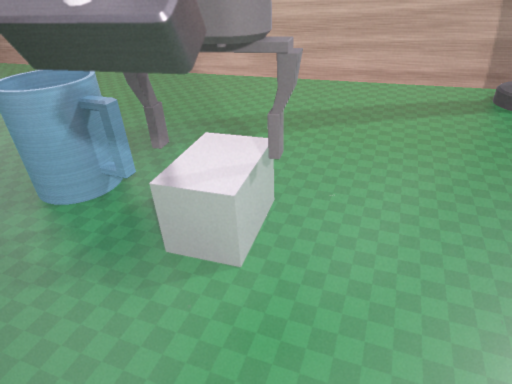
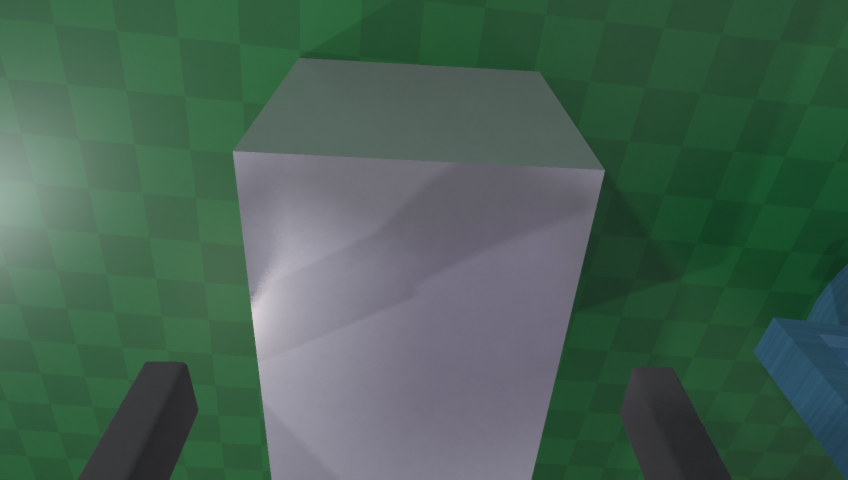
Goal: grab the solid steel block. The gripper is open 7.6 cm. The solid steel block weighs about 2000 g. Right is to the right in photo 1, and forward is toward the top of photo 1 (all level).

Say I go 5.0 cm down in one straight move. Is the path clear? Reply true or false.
true
